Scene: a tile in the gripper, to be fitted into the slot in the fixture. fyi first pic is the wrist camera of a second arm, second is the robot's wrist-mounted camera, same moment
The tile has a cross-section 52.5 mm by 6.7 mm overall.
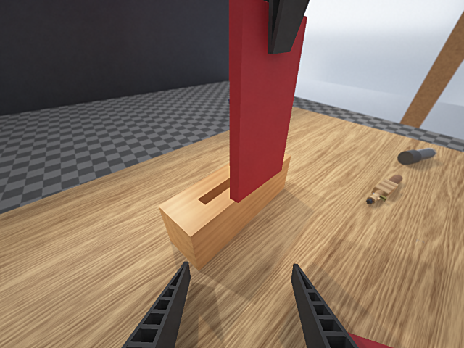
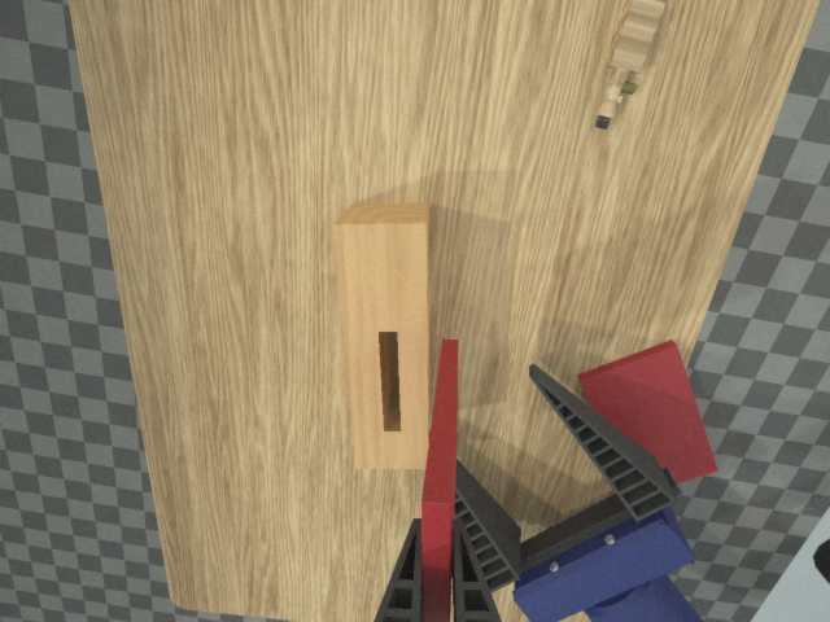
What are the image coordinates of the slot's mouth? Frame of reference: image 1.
[227, 184]
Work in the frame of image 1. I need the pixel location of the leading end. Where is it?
[258, 183]
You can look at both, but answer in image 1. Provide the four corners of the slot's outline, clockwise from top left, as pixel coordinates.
[197, 199], [244, 167], [251, 171], [205, 205]
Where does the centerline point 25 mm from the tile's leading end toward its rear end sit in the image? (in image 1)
[261, 150]
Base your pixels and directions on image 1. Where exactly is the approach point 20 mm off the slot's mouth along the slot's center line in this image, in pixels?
[226, 163]
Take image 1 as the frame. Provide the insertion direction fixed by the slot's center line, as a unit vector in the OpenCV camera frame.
[0.00, 0.80, 0.60]
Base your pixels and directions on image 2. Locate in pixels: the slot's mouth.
[390, 384]
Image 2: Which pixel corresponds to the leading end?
[449, 395]
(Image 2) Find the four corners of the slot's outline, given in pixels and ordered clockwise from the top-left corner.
[378, 331], [397, 331], [401, 431], [383, 431]
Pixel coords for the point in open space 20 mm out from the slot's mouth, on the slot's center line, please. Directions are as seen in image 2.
[385, 410]
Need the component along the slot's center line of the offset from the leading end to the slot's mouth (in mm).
14.2
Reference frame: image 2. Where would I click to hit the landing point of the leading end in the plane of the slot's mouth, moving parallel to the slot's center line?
[449, 377]
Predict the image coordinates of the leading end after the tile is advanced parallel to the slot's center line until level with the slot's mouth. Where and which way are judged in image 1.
[257, 197]
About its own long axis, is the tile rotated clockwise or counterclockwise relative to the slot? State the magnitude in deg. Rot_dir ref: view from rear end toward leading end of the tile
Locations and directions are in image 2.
0.0 deg
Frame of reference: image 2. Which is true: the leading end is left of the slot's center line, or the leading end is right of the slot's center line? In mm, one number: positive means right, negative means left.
27.0
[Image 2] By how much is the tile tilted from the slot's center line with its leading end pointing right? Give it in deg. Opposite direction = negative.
3.7
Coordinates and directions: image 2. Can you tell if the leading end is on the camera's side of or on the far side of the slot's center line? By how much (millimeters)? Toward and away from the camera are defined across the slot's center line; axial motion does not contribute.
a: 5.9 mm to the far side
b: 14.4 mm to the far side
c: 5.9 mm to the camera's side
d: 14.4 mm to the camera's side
c
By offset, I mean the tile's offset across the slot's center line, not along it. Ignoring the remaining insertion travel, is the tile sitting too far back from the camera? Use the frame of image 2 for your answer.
No.
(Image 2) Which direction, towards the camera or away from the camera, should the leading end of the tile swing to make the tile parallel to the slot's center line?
Towards
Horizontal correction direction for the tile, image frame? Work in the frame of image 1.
left
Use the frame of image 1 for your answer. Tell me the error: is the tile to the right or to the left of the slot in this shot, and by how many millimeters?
To the right, 23.8 millimeters
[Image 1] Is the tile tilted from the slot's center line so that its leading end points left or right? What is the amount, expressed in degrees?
0.0 deg
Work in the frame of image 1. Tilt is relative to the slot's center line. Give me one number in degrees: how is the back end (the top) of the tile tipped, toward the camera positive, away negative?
-5.5°
